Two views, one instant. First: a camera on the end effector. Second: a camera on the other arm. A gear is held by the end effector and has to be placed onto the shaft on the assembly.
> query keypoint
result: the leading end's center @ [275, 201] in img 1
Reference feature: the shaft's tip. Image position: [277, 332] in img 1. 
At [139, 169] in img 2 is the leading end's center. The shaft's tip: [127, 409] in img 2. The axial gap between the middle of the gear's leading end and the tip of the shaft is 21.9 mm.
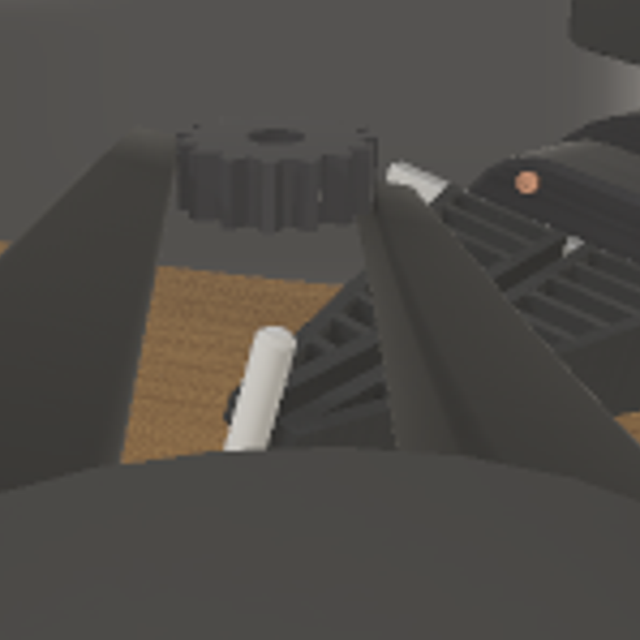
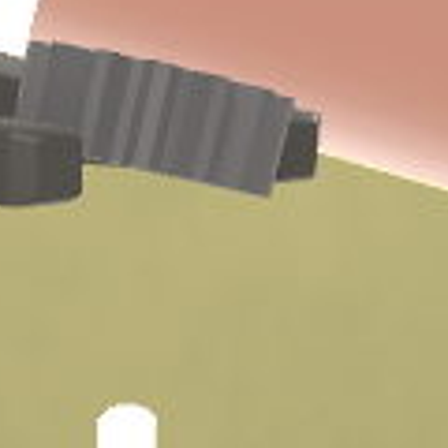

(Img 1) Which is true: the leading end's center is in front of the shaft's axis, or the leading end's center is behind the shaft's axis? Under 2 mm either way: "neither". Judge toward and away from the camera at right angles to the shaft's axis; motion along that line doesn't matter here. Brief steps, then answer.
Img 1: leading end at [275, 201], shaft at [277, 332]
Img 2: leading end at [139, 169], shaft at [127, 409]
Let g be the gap along the axis, d the offset away from img 1's camera, and s the offset to the right in img 1
s ≈ -4.8 mm
In img 1 it looks 16.7 mm out along the axis: 0.89 g + 0.46 d + 0.01 s = 16.7
In img 2 it looks 23.1 mm out along the axis: 0.97 g - 0.19 d - 0.13 s = 23.1
Solving: g = 22.0 mm, d = -6.1 mm
Answer: in front
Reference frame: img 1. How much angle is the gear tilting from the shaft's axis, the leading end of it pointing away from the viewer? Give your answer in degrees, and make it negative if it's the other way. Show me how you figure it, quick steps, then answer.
If it were straight, the gear would be seen about 69° from end-on
It's seen about 72° from end-on
Its rear end leans 72 - 69 = 3° away from the viewer, so its leading end points toward the viewer
Answer: -3
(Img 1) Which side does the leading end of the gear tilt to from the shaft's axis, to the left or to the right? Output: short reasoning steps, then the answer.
Leading end at [275, 201]
10 mm back along its center line: [276, 128]
If it were straight, that would be at [293, 132]
The difference has a component of 17.4 px to the left
At about 7.77 px/mm, that's 17.4 / 7.77 = 2.2 mm
Its rear end leans asin(2.2 / 10) = 13° that way, so its leading end points to the right
Answer: right
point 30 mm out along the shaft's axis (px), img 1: [329, 140]
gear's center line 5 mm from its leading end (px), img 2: [151, 115]
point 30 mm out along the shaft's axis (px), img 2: [134, 81]
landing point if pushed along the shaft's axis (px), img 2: [134, 392]
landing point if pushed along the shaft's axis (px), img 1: [238, 343]
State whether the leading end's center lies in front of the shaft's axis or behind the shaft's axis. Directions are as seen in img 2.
behind
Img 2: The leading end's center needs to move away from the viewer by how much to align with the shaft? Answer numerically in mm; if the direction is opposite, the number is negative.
-7.7
